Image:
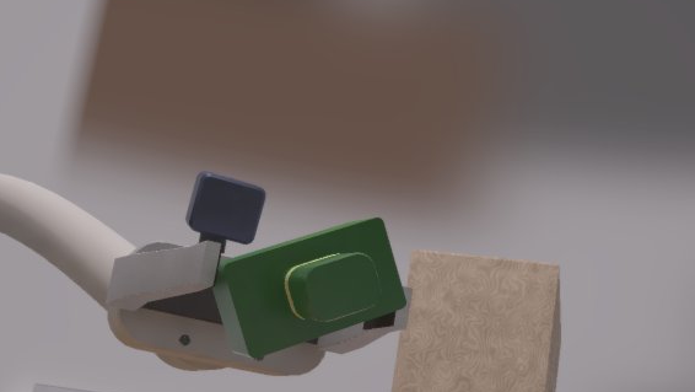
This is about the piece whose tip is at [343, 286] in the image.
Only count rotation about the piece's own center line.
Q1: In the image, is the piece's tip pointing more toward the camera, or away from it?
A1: Toward
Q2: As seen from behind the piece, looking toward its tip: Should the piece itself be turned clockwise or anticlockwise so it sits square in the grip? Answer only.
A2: Anticlockwise
